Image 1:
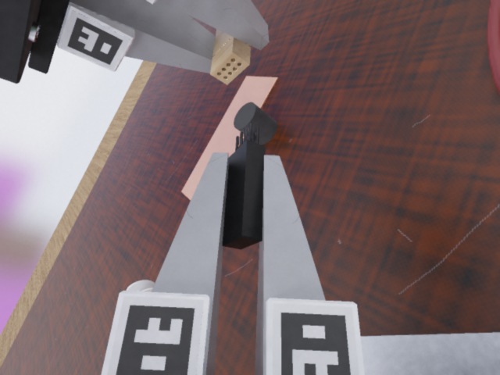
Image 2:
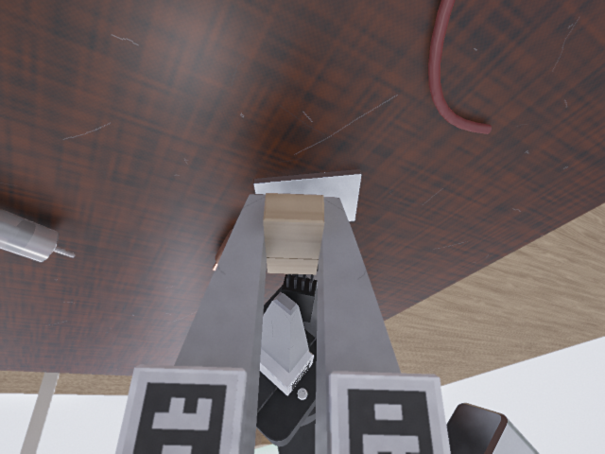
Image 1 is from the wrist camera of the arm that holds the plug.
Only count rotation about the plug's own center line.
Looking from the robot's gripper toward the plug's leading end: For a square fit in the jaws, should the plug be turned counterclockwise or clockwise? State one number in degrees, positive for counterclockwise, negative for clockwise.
28
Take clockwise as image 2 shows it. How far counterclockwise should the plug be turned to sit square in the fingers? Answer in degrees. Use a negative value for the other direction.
-28
